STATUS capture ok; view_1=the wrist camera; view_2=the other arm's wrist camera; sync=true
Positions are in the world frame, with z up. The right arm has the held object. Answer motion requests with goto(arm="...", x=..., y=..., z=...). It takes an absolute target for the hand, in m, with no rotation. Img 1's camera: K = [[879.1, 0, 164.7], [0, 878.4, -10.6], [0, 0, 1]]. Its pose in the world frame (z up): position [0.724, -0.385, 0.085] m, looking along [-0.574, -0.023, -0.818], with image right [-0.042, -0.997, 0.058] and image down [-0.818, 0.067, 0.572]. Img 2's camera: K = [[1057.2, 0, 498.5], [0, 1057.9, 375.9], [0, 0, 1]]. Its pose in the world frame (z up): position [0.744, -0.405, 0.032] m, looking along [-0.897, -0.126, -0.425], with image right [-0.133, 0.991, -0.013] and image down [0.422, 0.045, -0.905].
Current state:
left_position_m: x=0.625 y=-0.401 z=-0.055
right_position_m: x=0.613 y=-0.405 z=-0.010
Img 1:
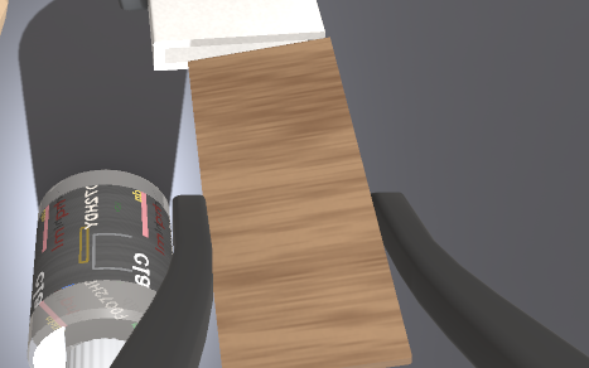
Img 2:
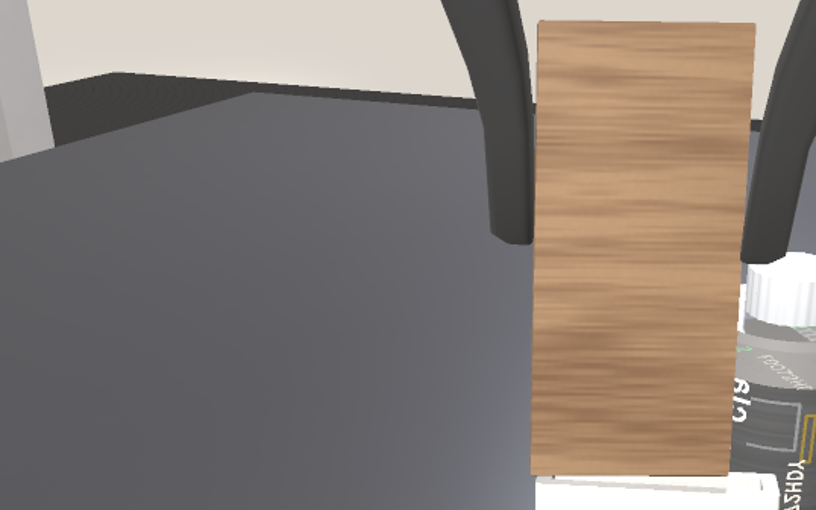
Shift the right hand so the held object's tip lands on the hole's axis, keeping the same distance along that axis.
goto(arm="right", x=0.613, y=-0.401, z=-0.010)
